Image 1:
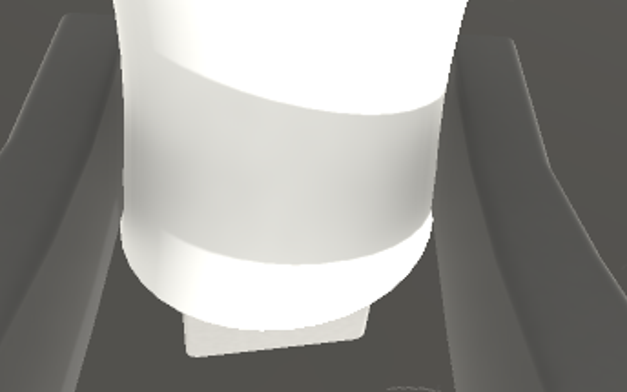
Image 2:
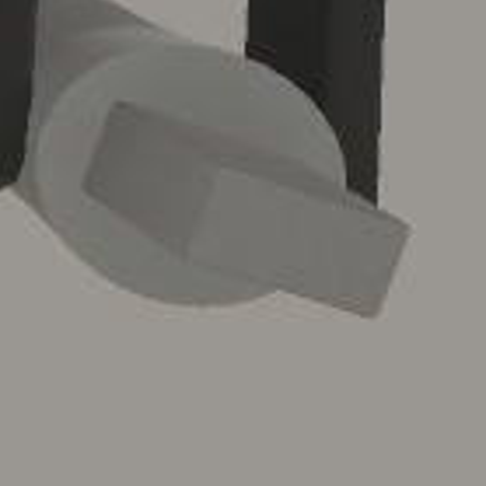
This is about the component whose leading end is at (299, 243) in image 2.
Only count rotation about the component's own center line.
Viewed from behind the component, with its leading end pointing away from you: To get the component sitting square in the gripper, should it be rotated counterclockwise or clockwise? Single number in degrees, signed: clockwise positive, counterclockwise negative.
8.3

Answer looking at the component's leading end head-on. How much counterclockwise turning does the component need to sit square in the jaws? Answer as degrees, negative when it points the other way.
8.3

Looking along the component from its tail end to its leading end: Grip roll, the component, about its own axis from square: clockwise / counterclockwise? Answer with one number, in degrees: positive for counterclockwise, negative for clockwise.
8.3
